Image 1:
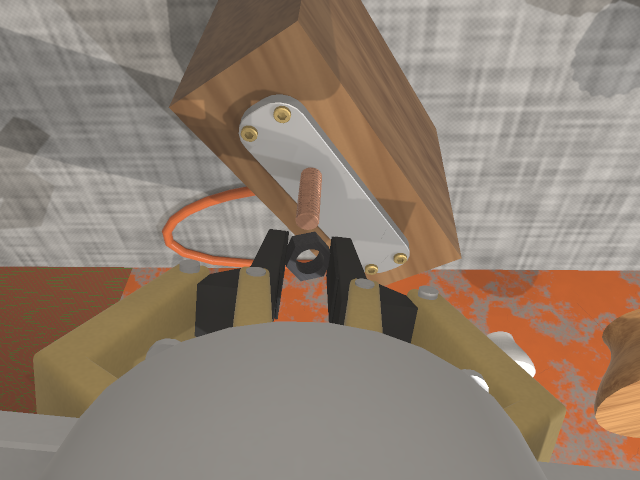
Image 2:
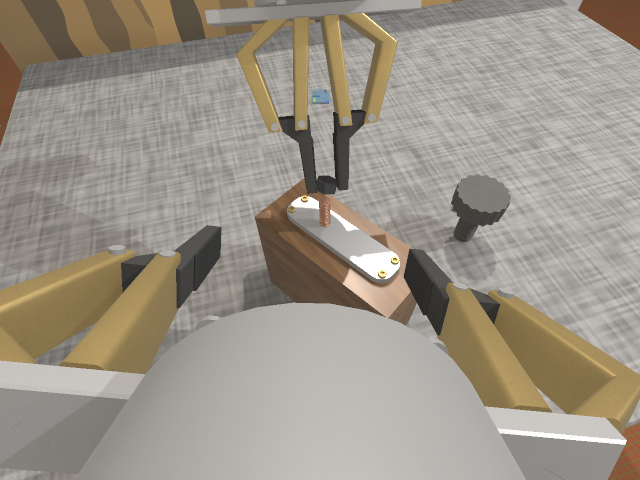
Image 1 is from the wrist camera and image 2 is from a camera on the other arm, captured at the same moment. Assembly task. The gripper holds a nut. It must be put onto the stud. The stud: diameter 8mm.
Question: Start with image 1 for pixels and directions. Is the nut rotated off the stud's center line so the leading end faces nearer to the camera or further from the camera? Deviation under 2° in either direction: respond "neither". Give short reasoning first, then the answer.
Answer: Leading end at [305, 250]
10 mm back along its center line: [312, 267]
If it were straight, that would be at [303, 275]
The difference has a component of 6.3 px nearer to the camera
At about 2.11 px/mm, that's 6.3 / 2.11 = 3.0 mm
Its rear end leans asin(3.0 / 10) = 17° that way, so its leading end points further from the camera
So: further

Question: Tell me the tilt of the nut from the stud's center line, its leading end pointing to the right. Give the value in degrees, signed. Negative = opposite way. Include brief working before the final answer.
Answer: Leading end at [305, 250]
10 mm back along its center line: [312, 267]
If it were straight, that would be at [303, 275]
The difference has a component of 7.8 px to the right
At about 3.32 px/mm, that's 7.8 / 3.32 = 2.3 mm
Its rear end leans asin(2.3 / 10) = 13° that way, so its leading end points to the left
So: -13

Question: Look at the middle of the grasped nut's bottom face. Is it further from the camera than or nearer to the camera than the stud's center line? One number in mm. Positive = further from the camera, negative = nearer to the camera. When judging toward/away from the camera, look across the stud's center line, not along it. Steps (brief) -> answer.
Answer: Image 1: leading end at [305, 250], stud at [307, 222]
Image 2: leading end at [325, 189], stud at [324, 200]
Let g be the gap along the axis, d the offset away from image 1's camera, and s the offset to the right in image 1
s ≈ 0.3 mm
In image 1 it looks 9.0 mm out along the axis: 0.71 g + 0.71 d = 9.0
In image 2 it looks 6.8 mm out along the axis: 0.67 g - 0.73 d + 0.12 s = 6.8
Solving: g = 11.4 mm, d = 1.2 mm
So: 1.2
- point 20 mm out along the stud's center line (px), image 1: [303, 268]
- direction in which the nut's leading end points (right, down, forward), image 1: [-0.22, -0.49, 0.84]
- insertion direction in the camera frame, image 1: [0.05, -0.73, 0.68]
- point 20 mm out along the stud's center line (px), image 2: [324, 178]
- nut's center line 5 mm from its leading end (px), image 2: [327, 182]
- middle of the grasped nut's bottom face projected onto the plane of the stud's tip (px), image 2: [325, 201]
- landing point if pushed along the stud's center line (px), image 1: [308, 224]

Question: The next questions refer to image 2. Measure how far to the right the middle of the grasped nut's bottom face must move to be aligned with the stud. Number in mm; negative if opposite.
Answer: -0.5
